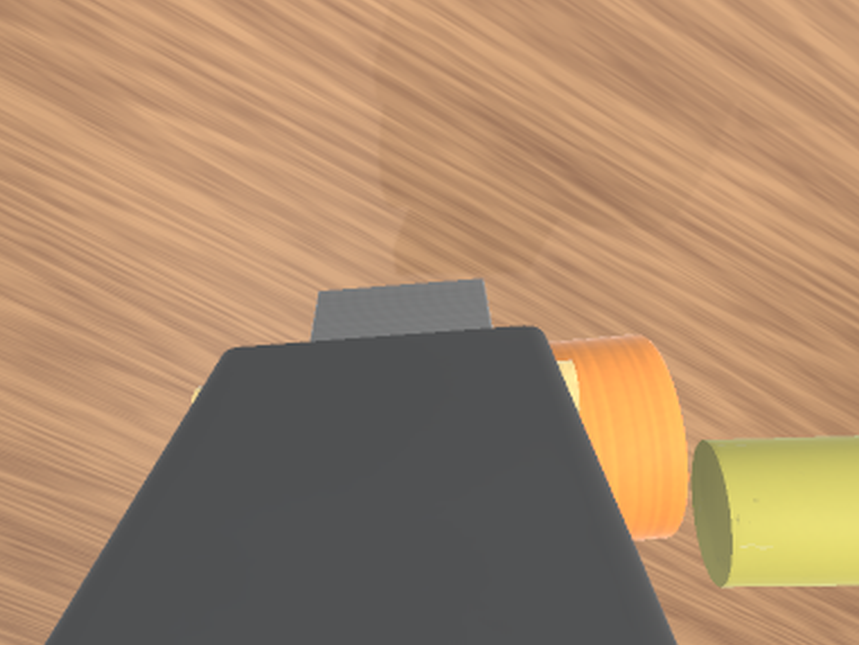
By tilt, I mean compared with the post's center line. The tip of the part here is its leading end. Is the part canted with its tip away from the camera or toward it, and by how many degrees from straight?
Tip away from the camera, 6°

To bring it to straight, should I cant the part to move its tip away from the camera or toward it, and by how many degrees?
Tip toward the camera, 6°

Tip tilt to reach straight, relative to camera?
6° toward the camera.

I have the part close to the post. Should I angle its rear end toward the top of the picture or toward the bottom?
Top

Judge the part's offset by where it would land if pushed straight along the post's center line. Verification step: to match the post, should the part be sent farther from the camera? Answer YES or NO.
NO

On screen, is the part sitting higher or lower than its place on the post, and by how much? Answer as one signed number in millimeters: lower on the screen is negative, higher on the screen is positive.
+9 mm
